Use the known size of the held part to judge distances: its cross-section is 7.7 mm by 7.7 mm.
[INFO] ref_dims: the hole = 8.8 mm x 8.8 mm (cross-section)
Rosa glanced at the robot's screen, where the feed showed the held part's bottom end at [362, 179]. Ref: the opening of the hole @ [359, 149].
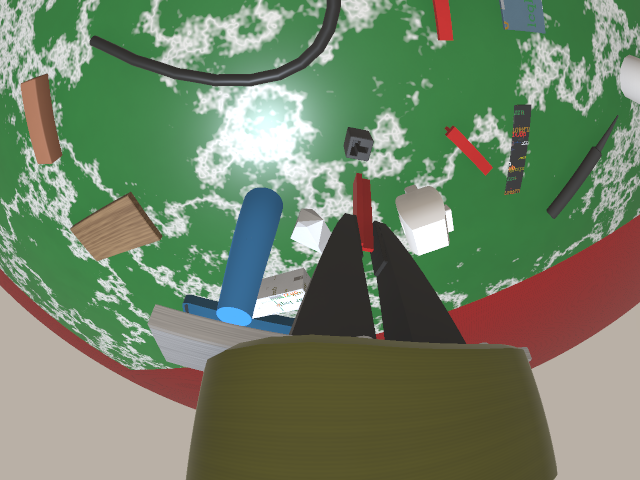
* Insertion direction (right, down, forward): [0.00, -0.67, 0.74]
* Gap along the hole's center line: 12.4 mm
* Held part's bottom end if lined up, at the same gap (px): [363, 158]
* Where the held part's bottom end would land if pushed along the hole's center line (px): [359, 169]

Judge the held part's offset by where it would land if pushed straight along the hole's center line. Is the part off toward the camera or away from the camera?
away from the camera

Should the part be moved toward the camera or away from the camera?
toward the camera

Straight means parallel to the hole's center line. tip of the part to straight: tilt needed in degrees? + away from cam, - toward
+8°

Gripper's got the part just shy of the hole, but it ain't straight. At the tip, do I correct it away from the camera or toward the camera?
Away

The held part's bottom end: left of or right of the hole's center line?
Left

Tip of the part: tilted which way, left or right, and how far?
8° to the right

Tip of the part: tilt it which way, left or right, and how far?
8° to the left
